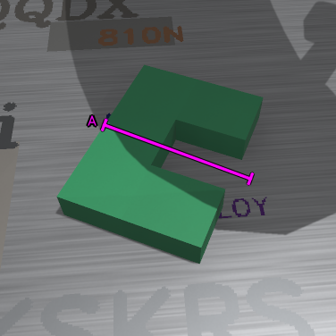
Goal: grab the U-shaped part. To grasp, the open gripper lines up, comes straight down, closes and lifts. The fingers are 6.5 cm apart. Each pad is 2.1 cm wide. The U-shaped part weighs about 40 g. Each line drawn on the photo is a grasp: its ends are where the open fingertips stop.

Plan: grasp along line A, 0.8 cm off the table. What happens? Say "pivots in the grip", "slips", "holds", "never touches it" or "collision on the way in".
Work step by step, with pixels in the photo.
Open fingertips: [104, 124] and [250, 178]
Way in: clear.
The fingers overlap it by 0.5 cm from their tips.
Width at the pads: 2.5 cm
Once gripped, the pads press on it head-on.
Weight: about 40 g
Center of mass: [162, 151], 1.3 cm horizontally from the middle of where it's gripped
The pads can hold that.
Answer: holds
